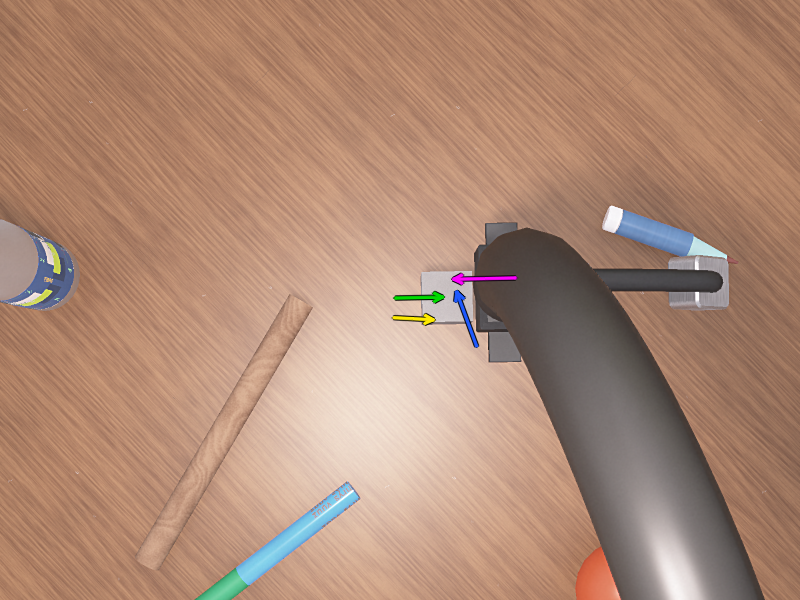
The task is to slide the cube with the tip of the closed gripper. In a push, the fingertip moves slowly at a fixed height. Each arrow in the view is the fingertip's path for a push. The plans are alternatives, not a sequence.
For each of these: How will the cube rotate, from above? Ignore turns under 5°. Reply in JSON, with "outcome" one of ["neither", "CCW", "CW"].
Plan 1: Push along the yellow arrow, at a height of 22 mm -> {"outcome": "CCW"}
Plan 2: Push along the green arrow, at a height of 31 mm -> {"outcome": "neither"}
